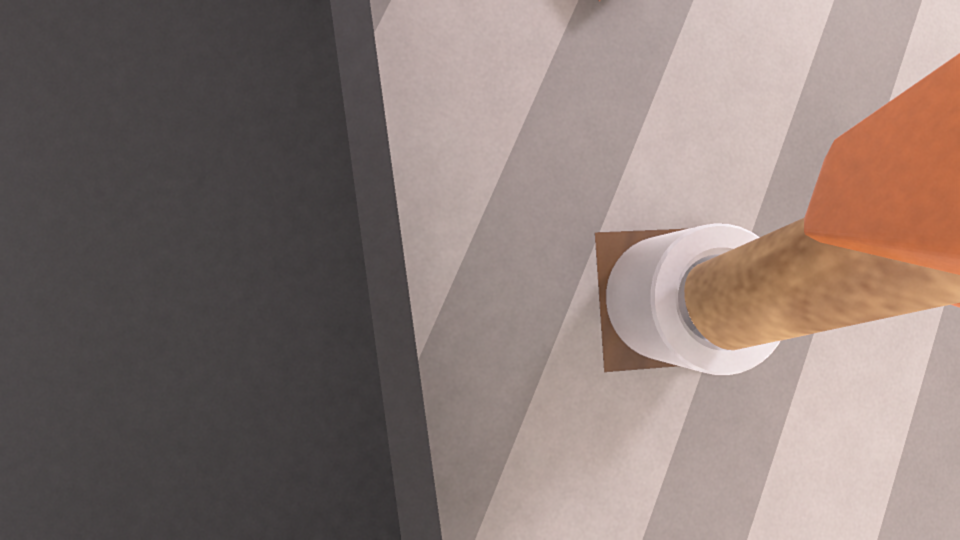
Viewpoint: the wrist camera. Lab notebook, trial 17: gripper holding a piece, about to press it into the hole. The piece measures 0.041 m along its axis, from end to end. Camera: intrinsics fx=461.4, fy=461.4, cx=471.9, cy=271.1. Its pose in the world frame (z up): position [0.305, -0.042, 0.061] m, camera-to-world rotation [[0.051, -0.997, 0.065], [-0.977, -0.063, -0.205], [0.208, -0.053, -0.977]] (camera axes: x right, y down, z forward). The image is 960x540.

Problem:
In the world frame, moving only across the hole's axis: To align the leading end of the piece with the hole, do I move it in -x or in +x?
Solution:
+x
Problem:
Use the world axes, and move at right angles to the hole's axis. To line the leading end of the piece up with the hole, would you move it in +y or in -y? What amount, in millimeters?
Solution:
-y, 3.0 mm
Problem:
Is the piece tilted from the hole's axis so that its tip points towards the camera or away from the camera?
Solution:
Towards
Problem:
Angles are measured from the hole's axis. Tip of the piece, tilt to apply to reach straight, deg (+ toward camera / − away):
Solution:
-13°
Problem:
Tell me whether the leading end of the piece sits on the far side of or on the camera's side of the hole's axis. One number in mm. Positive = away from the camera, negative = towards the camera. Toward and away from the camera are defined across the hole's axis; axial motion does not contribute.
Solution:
-3.0
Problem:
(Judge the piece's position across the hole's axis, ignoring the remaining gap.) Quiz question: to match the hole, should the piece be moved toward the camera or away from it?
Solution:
Away from it
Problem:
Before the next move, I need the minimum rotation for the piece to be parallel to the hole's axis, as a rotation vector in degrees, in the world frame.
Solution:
[-13, -17, 1]
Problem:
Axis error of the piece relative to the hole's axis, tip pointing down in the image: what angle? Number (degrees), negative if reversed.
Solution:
17
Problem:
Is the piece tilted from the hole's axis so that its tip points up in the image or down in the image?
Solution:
Down
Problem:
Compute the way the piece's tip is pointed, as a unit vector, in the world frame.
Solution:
[-0.29, 0.13, -0.95]
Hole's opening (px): [723, 298]
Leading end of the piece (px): [716, 306]
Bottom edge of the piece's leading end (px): [726, 345]
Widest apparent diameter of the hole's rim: 90 px
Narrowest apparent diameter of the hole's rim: 83 px
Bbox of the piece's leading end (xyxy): [684, 269, 747, 345]
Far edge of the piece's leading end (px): [746, 309]
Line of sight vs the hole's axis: 36°
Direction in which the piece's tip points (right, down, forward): [-0.34, 0.33, 0.88]
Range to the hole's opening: 7.2 cm
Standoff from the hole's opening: 2.8 mm
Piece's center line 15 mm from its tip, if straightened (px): [816, 310]
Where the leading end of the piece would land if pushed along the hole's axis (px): [703, 305]
